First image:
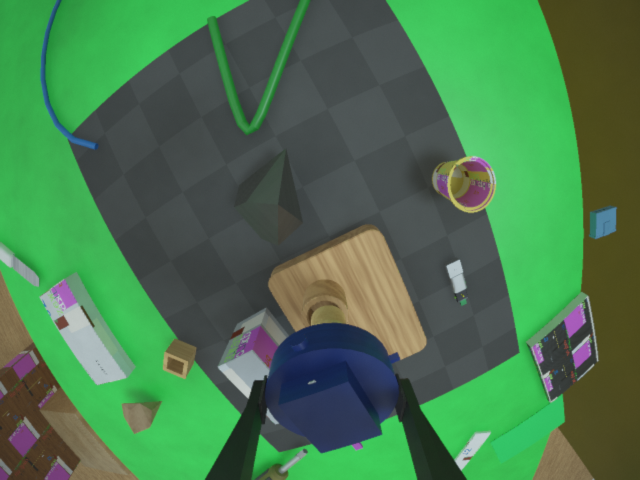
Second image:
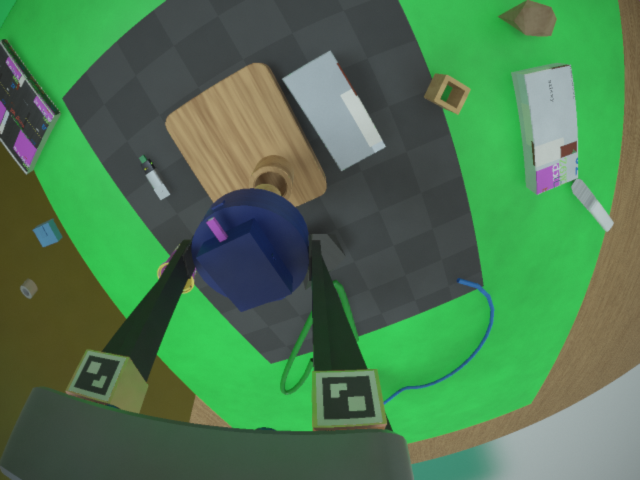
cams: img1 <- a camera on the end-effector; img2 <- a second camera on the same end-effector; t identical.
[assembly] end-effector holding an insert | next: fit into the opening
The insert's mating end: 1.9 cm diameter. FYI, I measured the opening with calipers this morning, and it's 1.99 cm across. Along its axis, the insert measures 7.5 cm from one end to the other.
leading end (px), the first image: (328, 319)
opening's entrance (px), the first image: (325, 316)
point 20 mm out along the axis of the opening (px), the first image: (325, 335)
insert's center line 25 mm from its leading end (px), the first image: (329, 345)
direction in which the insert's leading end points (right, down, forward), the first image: [0.00, -0.27, 0.96]
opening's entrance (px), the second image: (270, 187)
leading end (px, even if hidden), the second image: (266, 197)
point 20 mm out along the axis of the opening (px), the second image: (266, 201)
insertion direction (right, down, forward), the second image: [-0.03, -0.53, 0.85]
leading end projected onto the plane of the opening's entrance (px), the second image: (267, 192)
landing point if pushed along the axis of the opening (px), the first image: (328, 312)
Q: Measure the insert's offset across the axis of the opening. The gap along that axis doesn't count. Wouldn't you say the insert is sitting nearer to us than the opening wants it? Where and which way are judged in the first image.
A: Yes
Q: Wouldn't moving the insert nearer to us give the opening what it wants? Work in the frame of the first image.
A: No
